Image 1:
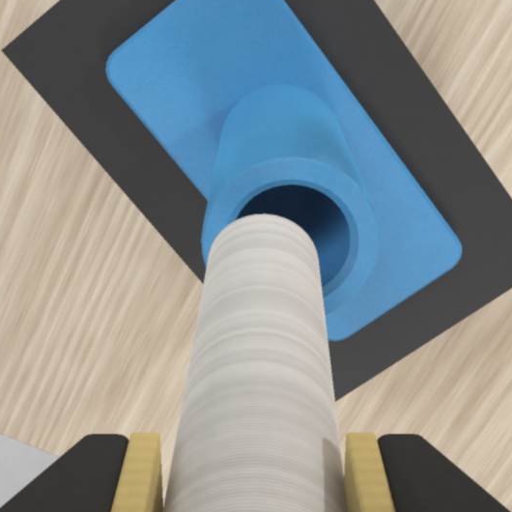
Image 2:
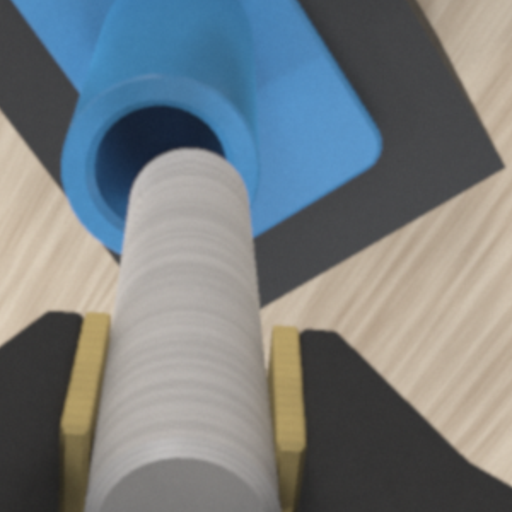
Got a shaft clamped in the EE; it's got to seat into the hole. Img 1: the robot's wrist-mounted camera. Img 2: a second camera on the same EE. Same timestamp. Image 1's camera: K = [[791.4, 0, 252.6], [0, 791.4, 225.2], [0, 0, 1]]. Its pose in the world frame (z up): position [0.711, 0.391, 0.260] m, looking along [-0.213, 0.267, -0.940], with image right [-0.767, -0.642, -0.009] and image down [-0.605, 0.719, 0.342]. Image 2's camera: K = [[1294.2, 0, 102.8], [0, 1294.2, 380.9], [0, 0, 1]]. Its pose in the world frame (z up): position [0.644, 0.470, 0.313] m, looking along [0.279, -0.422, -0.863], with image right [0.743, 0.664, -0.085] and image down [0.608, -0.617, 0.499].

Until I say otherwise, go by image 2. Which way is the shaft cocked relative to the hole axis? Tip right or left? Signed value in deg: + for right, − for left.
-1
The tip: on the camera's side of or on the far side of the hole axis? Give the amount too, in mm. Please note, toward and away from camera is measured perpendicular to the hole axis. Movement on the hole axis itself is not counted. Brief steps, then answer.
Image 2: tip at (189, 203), hole at (160, 172)
Image 1: tip at (263, 261), hole at (290, 244)
Let g be the gap along the axis, d the offset away from image 2's camera, and s the offset to the right in image 2
s ≈ 4.1 mm
In image 2 it looks 3.3 mm out along the axis: 0.36 g + 0.93 d - 0.03 s = 3.3
In image 1 it looks 2.0 mm out along the axis: 0.37 g - 0.92 d - 0.13 s = 2.0
Solving: g = 8.2 mm, d = 0.5 mm
Final answer: Far side, 0.5 mm
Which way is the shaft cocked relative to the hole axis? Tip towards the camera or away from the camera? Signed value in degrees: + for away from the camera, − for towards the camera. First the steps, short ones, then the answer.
If it were straight, the shaft would be seen about 22° from end-on
It's seen about 19° from end-on
Its rear end leans 22 - 19 = 3° towards the camera, so its tip points away from the camera
Final answer: 3
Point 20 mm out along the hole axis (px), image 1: (296, 303)
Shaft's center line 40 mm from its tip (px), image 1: (257, 455)
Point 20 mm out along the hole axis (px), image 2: (152, 233)
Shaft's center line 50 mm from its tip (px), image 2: (185, 383)
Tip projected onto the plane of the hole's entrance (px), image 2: (190, 179)
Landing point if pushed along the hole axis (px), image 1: (263, 239)
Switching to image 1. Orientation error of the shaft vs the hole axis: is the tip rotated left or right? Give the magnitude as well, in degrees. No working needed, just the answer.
Right, 1°
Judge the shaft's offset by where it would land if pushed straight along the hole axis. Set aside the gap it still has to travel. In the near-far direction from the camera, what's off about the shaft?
It's too near the camera.
